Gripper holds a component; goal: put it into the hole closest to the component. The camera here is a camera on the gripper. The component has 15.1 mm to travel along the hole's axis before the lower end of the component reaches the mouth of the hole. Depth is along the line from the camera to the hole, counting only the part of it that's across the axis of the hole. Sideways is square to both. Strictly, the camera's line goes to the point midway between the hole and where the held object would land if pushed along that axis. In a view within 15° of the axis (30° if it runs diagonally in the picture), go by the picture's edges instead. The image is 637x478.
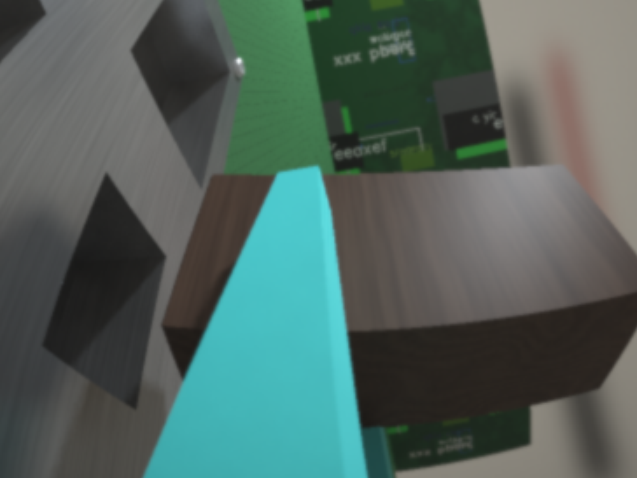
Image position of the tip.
(203, 295)
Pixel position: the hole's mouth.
(116, 292)
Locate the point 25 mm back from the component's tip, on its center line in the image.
(384, 296)
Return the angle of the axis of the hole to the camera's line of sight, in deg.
56°
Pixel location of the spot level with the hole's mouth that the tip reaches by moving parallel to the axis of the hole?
(114, 299)
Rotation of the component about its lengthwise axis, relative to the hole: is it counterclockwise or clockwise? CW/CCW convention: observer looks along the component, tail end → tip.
clockwise
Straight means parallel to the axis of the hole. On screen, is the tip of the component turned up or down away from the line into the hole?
up
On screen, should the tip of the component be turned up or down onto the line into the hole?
down
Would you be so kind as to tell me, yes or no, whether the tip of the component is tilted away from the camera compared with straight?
No
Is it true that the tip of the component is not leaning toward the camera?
No
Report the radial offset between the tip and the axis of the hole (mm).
1.3 mm
